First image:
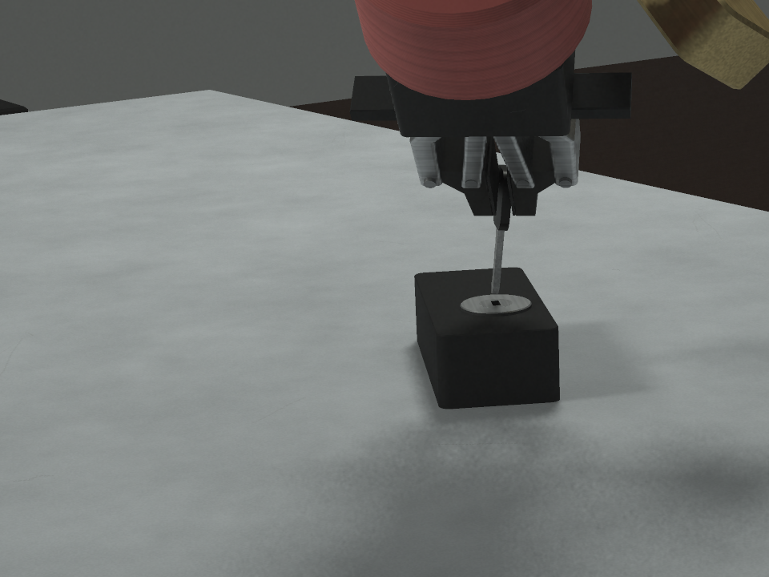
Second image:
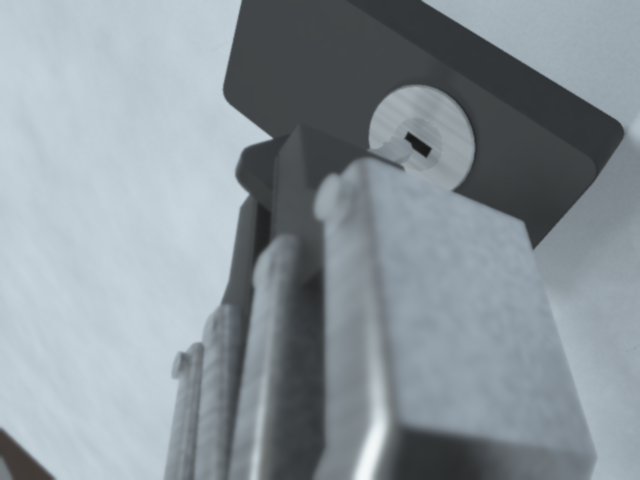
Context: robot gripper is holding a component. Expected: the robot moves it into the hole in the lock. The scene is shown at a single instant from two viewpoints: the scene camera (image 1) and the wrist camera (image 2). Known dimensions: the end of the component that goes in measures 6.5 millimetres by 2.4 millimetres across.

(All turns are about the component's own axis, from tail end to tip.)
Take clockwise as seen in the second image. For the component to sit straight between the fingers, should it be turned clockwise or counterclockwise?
Clockwise
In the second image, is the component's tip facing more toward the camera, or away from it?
Away
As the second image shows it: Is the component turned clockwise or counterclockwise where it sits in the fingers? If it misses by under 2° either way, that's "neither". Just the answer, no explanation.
Counterclockwise
